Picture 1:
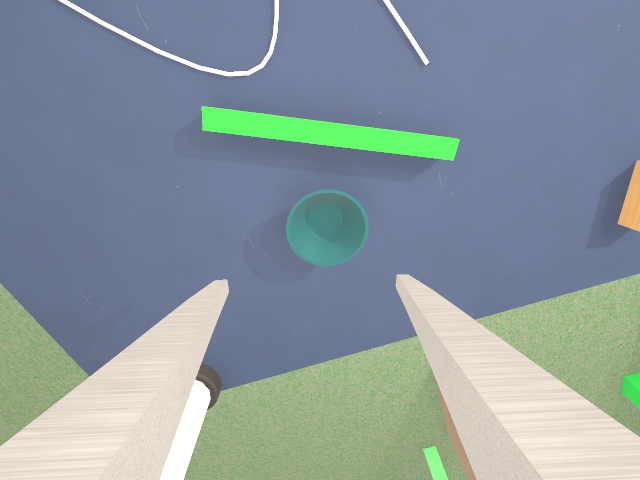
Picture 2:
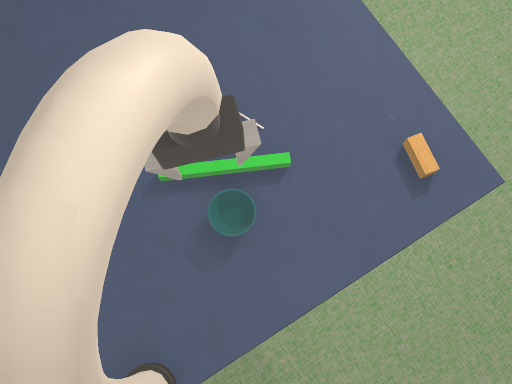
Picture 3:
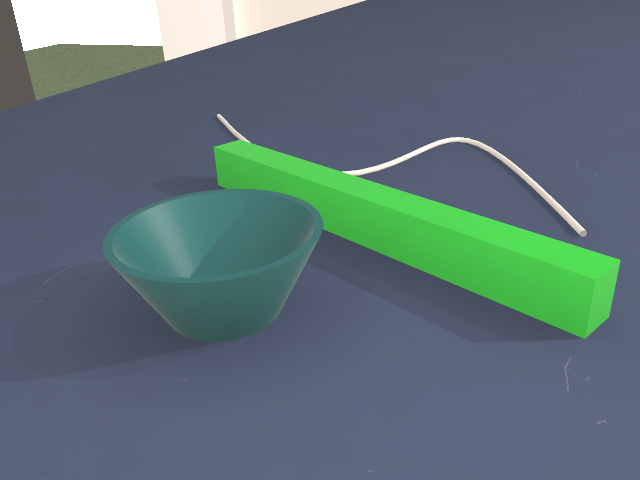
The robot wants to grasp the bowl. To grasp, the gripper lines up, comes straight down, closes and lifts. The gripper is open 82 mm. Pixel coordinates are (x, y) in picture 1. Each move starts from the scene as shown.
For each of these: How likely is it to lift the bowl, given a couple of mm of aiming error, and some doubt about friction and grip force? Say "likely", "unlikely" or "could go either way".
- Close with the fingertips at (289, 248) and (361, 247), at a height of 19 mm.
could go either way
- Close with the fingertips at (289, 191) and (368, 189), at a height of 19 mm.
unlikely
